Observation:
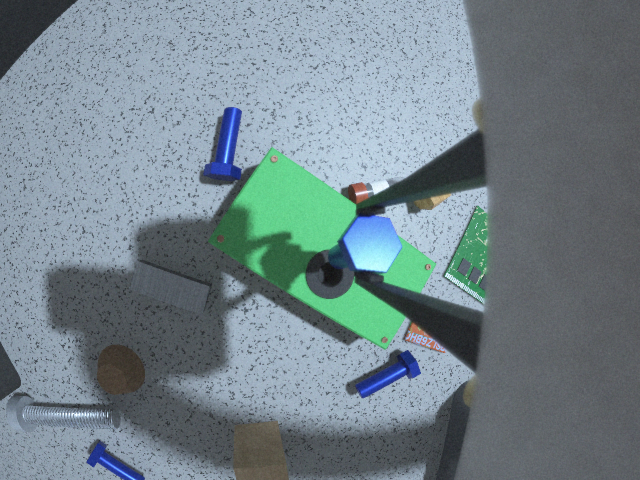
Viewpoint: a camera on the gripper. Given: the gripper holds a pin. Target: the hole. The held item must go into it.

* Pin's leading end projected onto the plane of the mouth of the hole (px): (329, 254)
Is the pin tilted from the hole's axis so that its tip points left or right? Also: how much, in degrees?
0.4° left
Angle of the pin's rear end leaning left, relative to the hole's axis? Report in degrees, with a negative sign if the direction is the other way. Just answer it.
-0.4
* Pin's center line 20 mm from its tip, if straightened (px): (351, 259)
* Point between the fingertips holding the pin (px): (361, 243)
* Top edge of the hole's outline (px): (330, 262)
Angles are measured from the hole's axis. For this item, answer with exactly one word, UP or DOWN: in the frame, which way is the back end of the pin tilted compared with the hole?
UP
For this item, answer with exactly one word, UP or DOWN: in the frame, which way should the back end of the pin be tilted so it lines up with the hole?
DOWN
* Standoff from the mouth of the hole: 22 mm
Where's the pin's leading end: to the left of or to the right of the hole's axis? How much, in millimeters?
1 mm left
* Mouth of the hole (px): (330, 274)
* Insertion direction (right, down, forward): [-0.21, -0.01, 0.98]
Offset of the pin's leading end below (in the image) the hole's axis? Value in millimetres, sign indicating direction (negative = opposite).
-11
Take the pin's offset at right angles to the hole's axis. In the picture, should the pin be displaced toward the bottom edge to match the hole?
Yes
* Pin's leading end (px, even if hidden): (339, 257)
